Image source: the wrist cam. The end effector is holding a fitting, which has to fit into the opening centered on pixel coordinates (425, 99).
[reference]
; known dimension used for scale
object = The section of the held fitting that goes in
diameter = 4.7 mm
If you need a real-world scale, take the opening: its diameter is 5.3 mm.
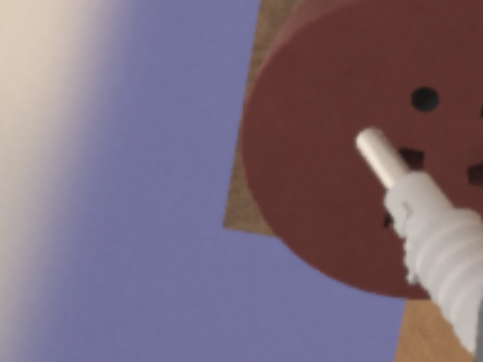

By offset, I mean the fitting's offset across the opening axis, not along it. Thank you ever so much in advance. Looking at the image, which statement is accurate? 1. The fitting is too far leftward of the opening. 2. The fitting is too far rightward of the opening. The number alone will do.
1
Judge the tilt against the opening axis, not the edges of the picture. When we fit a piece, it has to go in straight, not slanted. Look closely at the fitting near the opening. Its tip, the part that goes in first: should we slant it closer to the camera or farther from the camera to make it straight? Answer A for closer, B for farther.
B
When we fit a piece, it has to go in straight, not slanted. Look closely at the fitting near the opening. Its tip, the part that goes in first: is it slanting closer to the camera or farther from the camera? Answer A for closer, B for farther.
A
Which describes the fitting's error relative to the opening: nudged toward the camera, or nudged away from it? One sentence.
It's nudged toward the camera.
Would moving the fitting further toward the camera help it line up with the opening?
No
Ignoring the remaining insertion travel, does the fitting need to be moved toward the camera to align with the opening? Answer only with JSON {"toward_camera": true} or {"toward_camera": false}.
{"toward_camera": false}
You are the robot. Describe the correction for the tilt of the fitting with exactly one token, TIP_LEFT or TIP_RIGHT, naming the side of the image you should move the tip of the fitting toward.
TIP_RIGHT
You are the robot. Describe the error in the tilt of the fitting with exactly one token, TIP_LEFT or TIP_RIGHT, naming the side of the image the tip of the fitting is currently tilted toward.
TIP_LEFT
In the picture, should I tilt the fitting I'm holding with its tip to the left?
No
